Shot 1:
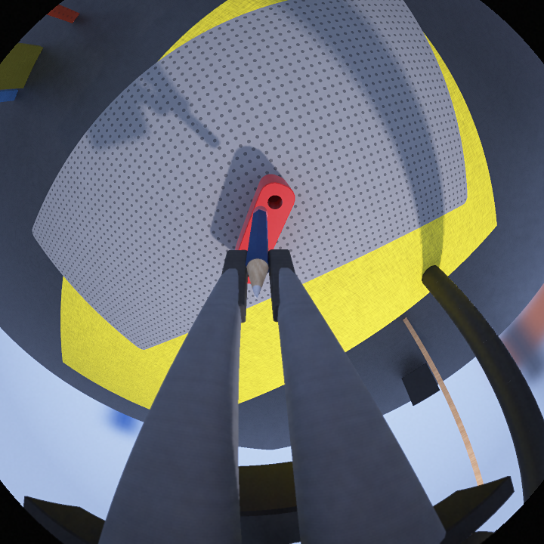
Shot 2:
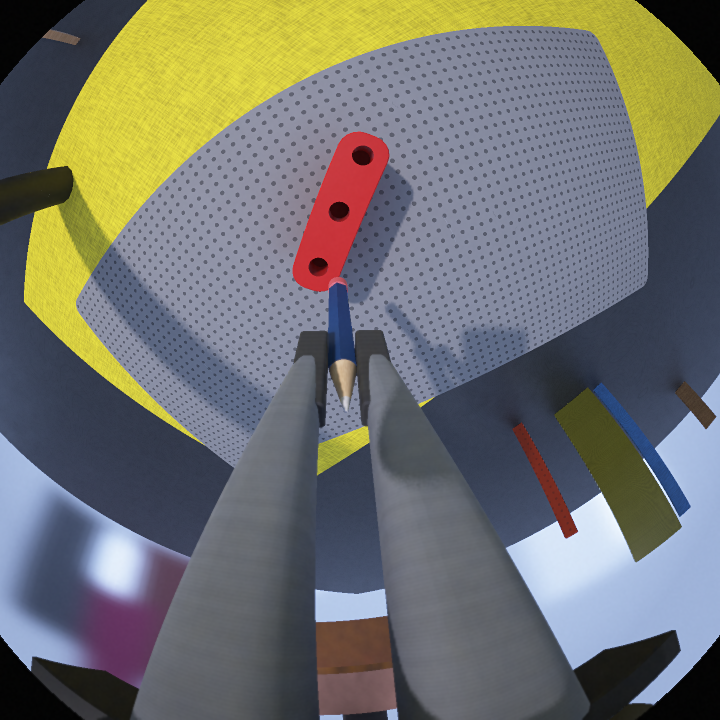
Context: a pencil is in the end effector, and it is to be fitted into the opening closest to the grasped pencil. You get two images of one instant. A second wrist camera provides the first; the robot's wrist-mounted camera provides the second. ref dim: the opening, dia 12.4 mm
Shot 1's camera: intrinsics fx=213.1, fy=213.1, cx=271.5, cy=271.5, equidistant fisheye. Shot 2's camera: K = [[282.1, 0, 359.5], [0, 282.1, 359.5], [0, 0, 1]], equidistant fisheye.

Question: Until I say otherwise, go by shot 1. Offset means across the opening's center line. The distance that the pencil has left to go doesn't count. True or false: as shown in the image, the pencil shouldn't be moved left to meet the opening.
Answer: True
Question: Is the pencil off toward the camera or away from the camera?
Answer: toward the camera
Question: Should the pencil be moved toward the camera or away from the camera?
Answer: away from the camera
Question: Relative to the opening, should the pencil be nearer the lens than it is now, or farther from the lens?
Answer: Farther
